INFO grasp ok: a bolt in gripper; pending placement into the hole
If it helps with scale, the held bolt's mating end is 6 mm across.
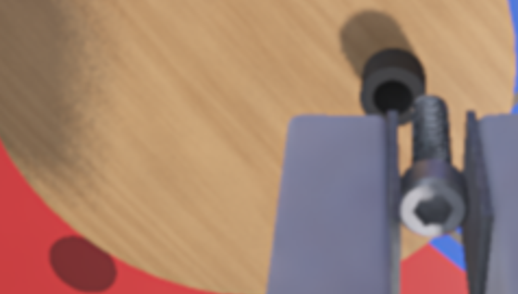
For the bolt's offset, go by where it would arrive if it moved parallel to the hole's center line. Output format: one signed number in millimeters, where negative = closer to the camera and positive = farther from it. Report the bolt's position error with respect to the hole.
-3.0

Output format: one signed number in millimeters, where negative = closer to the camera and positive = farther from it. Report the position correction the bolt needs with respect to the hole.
3.0

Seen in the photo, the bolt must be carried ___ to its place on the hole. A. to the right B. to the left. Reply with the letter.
B

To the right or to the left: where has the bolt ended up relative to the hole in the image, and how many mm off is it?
To the right, 6.0 mm
